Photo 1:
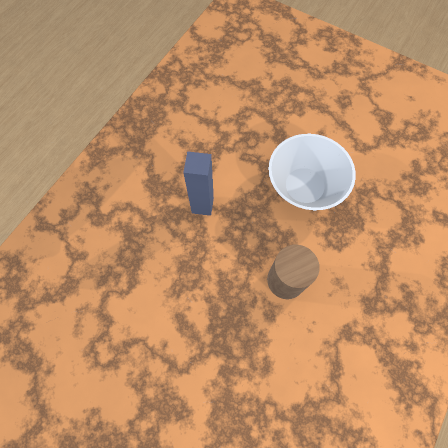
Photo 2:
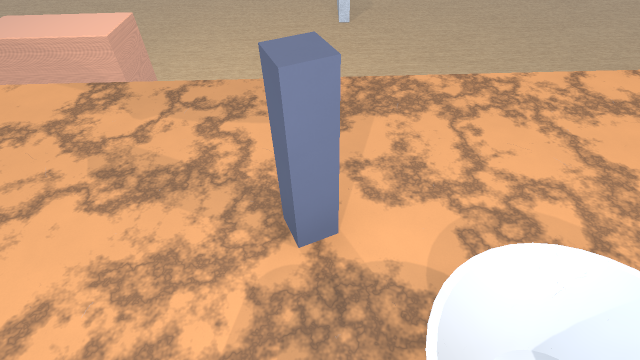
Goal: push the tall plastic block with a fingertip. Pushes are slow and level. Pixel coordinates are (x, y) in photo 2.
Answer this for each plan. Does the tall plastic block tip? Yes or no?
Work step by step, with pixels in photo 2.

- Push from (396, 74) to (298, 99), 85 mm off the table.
Center of mass: (305, 155)
The push is 85 mm up, and the edge of the base is 12 mm past the center of mass.
Tipping takes table friction over about 0.1, and most tables have more.
Answer: Yes
